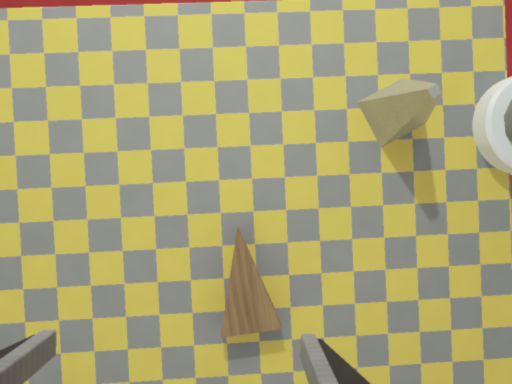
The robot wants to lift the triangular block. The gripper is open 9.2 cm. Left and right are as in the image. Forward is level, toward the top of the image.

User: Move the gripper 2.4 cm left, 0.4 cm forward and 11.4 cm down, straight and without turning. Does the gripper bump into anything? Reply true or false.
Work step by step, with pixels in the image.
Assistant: Path of the gripper's tip: [180, 344] to [176, 265]
Height above the table: 18.0 cm to 6.6 cm
Nothing is in the way.
Answer: false

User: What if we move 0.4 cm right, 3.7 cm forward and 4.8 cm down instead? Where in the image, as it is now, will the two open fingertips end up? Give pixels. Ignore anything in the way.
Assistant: [116, 228] and [293, 232]

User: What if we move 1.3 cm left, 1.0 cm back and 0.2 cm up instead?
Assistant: [19, 371] and [268, 374]
